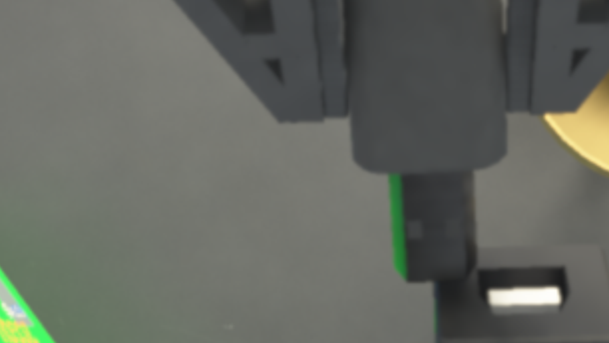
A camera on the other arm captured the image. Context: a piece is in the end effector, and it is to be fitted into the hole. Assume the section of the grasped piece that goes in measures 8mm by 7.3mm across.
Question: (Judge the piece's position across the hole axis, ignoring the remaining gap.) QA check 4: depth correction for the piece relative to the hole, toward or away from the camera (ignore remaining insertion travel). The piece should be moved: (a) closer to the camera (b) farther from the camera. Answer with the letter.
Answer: a
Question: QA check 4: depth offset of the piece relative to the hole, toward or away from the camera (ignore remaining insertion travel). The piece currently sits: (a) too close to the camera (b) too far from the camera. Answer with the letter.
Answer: b
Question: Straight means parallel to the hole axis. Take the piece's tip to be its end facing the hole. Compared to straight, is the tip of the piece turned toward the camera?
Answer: Yes
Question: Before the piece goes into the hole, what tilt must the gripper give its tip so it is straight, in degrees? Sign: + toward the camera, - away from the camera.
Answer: -3°
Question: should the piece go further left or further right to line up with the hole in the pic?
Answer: further right
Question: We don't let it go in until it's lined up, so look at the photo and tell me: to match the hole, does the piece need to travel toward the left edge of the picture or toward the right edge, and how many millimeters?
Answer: Toward the right edge, 8 mm
